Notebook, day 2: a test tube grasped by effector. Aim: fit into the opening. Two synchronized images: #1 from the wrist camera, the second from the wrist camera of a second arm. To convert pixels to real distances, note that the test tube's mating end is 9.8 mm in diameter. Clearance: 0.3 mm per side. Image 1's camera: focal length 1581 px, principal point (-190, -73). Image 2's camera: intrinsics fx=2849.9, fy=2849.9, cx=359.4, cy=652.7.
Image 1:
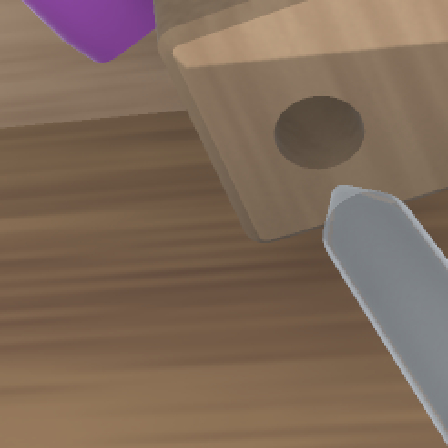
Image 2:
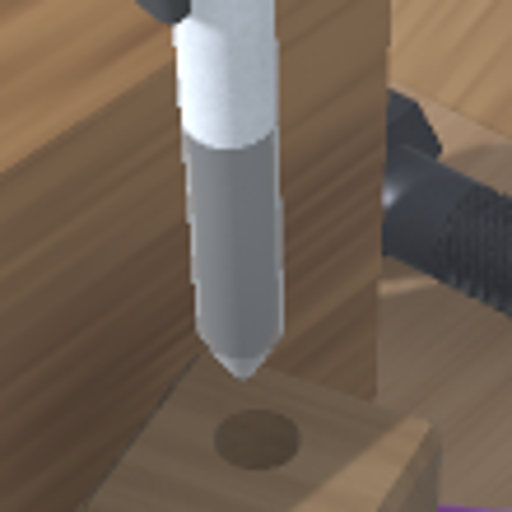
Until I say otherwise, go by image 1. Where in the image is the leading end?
(342, 194)

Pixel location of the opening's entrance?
(319, 132)

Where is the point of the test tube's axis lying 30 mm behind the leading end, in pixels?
(443, 340)

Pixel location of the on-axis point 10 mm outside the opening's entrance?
(331, 181)

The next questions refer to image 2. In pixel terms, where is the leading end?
(243, 370)

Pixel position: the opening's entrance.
(257, 439)

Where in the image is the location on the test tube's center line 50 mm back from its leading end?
(227, 75)

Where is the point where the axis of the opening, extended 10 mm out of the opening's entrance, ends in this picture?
(257, 376)

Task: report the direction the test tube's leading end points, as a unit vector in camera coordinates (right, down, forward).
[0.00, 0.51, 0.86]

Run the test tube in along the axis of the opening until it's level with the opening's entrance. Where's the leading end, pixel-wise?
(244, 439)

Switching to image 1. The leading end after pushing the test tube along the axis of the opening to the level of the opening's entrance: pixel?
(328, 140)

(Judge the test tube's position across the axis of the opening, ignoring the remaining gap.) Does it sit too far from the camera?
Yes.

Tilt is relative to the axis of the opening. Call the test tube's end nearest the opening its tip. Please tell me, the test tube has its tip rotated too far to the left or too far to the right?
Too far to the left.

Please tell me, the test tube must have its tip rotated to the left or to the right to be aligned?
To the right.

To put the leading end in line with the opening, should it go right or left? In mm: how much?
Left, 0.8 mm

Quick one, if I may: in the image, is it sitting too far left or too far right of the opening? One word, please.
right

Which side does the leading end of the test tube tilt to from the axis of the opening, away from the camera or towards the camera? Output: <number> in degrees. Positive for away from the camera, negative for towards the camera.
+5

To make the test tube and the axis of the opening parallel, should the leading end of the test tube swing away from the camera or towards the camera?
Towards
